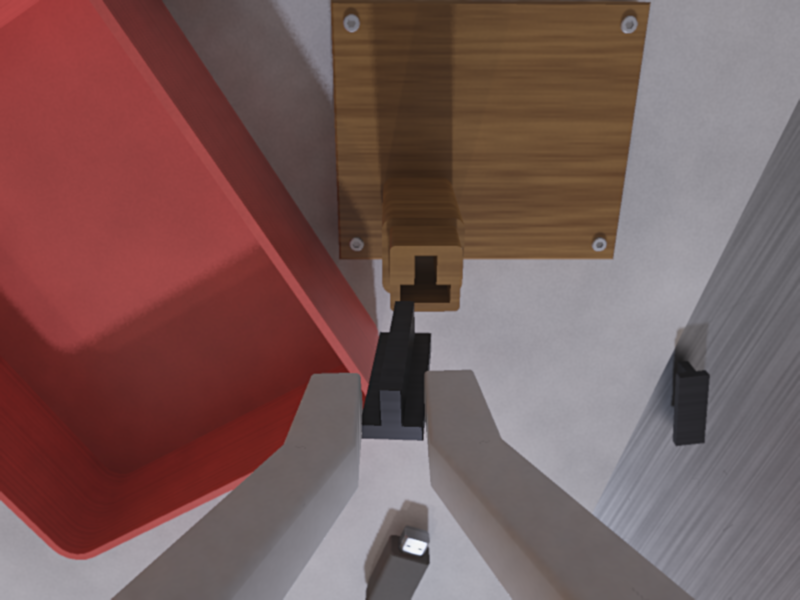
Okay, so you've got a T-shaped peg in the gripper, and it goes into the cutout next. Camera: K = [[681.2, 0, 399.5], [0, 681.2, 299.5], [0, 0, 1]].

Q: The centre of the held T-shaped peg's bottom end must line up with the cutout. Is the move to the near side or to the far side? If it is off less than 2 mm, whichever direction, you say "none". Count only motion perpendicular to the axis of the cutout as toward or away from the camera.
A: none
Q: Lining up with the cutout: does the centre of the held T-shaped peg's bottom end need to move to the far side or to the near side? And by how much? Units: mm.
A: Far side, 1.1 mm
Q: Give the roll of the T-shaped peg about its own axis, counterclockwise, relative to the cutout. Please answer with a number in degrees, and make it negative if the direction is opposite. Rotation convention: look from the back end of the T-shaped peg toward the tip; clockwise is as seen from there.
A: +2
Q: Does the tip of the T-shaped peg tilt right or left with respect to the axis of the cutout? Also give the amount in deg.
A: Right, 6°
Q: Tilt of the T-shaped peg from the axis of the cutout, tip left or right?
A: Right
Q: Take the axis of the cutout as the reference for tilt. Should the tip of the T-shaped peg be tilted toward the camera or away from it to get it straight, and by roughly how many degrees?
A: Away from the camera, 3°
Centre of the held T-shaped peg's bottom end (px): [405, 323]
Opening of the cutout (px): [425, 279]
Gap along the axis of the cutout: 23.5 mm
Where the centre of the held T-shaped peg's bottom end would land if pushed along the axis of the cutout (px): [403, 277]
